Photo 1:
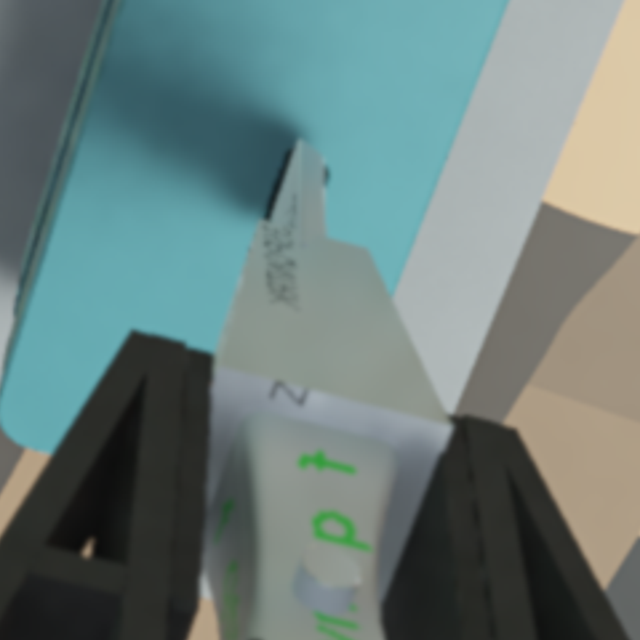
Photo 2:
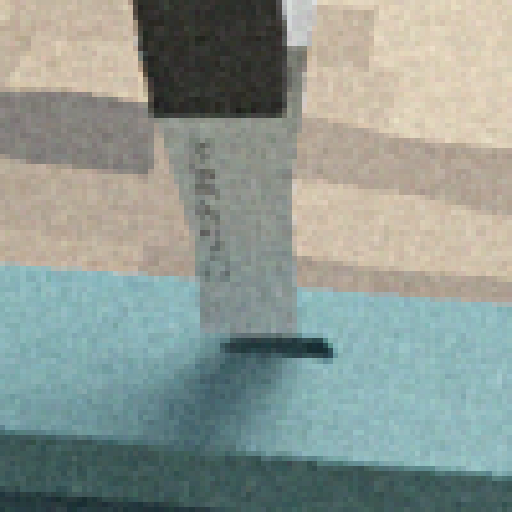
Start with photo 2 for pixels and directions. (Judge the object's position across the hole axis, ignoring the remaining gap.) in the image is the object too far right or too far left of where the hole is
too far left
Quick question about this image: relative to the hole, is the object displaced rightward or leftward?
It's displaced leftward.
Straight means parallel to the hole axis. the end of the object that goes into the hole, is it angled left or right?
right
